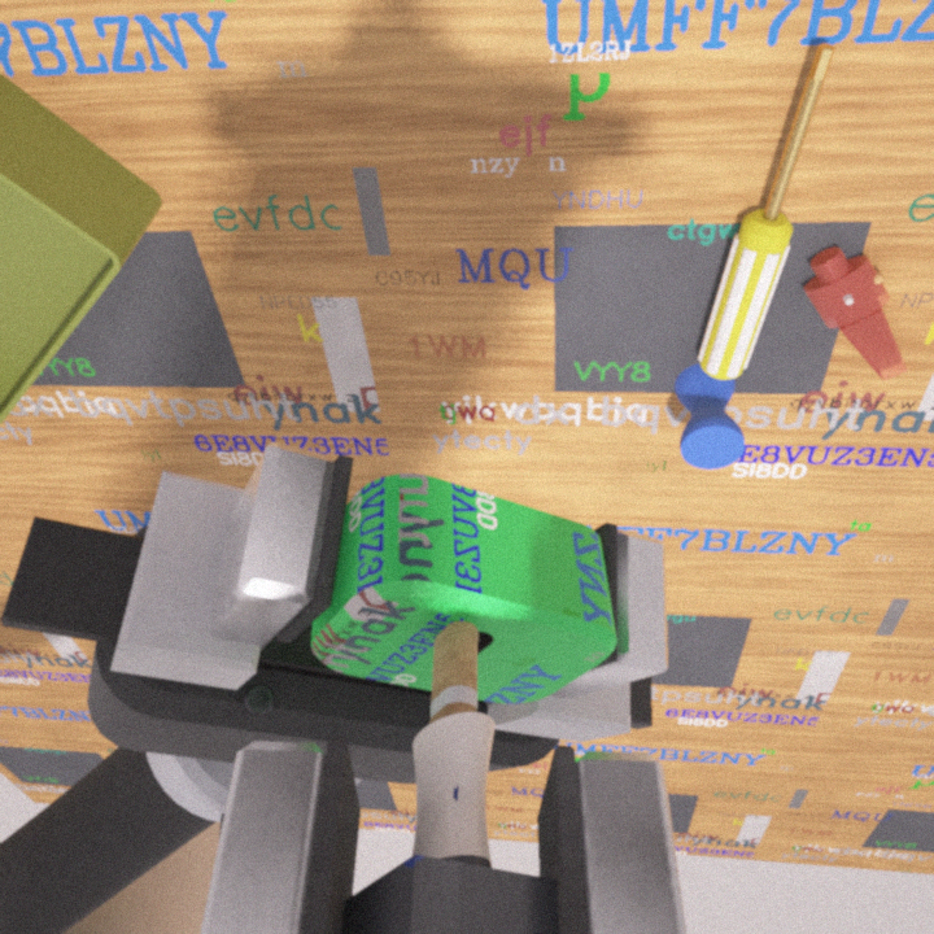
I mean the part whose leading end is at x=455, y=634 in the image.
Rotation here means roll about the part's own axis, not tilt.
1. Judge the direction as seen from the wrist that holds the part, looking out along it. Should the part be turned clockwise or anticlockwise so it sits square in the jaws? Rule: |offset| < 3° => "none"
Anticlockwise
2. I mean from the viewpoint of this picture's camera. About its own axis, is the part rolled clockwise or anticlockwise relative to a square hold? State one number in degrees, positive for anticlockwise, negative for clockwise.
-26
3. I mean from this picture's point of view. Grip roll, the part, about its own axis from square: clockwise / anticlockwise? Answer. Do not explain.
Clockwise
